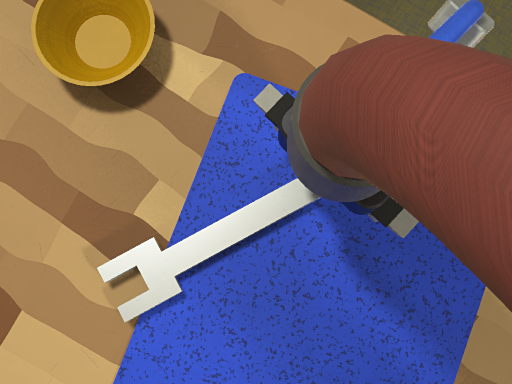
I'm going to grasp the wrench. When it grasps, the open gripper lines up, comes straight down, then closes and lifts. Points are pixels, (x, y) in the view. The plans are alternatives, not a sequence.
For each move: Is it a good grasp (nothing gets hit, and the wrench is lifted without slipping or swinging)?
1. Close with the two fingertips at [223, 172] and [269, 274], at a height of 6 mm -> Yes
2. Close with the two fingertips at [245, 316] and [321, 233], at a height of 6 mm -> No
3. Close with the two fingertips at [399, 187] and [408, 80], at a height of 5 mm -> No
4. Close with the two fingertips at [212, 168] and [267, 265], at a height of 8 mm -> Yes
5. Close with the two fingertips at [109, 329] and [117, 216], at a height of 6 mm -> No
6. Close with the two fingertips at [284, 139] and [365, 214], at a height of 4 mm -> No
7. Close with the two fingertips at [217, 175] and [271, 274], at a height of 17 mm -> No
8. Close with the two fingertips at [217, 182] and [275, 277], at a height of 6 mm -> Yes
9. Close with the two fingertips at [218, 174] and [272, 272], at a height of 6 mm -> Yes
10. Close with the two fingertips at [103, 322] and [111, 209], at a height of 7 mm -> No
